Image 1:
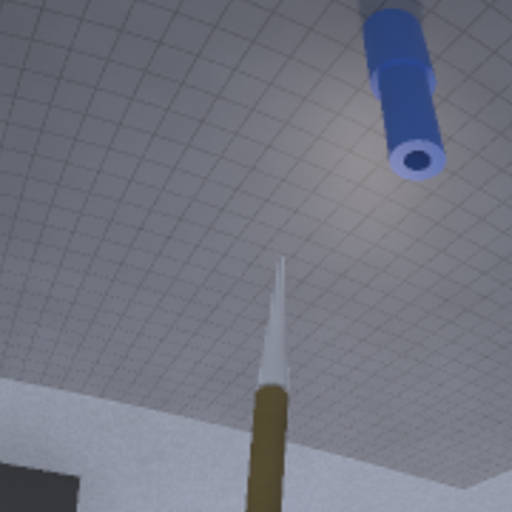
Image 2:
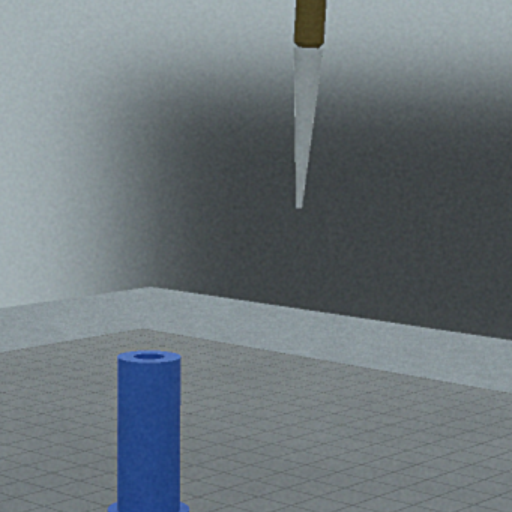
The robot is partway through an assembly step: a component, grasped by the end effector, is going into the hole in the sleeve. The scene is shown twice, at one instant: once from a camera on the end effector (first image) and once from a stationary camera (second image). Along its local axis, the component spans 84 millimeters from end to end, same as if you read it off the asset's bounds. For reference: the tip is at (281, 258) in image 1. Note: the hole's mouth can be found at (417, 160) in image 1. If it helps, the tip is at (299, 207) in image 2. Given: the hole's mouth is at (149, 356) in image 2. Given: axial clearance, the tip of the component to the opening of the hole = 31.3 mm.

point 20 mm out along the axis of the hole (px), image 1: (427, 221)
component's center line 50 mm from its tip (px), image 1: (265, 488)
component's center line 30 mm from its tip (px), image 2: (308, 54)
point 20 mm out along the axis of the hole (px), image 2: (149, 259)
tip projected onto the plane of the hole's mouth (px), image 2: (296, 363)
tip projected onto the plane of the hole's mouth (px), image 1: (283, 158)
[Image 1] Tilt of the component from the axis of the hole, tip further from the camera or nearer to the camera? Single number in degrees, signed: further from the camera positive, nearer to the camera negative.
1
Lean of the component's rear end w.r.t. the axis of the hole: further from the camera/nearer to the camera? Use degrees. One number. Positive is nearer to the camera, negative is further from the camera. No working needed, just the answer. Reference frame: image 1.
1
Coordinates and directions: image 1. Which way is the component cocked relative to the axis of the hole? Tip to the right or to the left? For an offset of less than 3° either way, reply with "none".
none
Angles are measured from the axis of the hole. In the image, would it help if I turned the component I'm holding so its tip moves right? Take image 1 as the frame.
No
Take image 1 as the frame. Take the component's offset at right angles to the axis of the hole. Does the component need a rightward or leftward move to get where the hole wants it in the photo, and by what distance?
Rightward, 30.2 mm
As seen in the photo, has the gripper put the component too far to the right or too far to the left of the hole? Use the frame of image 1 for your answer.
It has put it too far to the left.
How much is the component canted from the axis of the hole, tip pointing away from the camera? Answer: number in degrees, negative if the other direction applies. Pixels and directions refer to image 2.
1
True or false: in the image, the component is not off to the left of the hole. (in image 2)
True
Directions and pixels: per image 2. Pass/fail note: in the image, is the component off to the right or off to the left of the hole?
Off to the right
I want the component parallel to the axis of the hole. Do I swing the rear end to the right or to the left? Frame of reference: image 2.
left
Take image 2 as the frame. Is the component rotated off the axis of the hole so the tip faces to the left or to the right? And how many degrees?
left, 2°
